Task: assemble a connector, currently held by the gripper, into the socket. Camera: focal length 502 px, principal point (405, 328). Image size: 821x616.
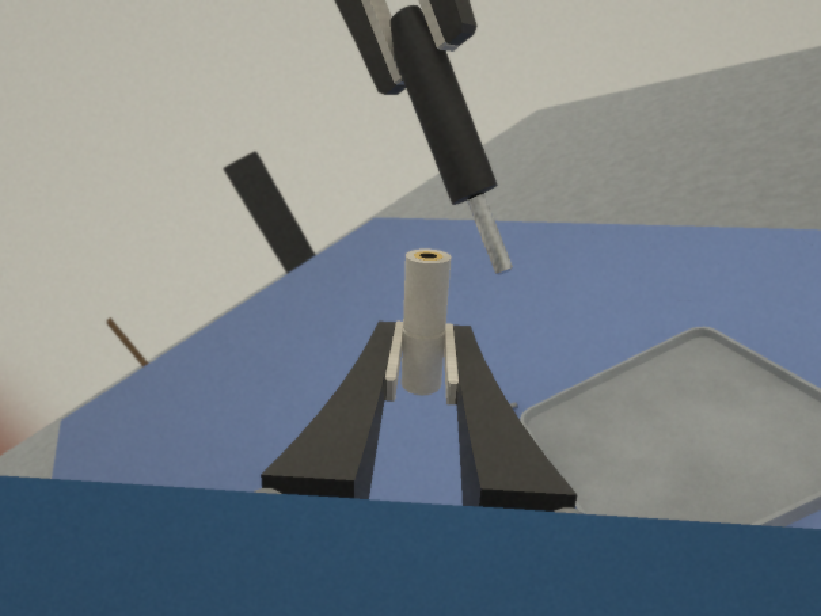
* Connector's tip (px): (505, 272)
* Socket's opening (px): (428, 255)
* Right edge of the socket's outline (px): (437, 256)
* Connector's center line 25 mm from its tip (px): (462, 164)
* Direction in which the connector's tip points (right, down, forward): [0.38, 0.92, 0.09]
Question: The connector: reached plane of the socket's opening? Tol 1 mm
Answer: Yes
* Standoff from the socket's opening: 0.9 mm
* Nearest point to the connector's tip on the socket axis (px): (428, 252)
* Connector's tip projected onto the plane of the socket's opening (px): (504, 276)
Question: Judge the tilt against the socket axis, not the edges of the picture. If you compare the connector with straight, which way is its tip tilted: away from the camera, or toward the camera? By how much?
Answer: Toward the camera, 18 degrees
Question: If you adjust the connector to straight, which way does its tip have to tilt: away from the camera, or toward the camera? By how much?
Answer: Away from the camera, 18 degrees
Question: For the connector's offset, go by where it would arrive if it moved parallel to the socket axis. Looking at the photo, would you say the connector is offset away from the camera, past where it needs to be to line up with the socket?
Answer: No
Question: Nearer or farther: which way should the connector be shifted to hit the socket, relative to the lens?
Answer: Farther
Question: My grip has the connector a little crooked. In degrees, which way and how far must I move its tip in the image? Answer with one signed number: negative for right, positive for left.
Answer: 27°
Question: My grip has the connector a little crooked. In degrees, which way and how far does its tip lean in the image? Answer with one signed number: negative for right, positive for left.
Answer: -27°
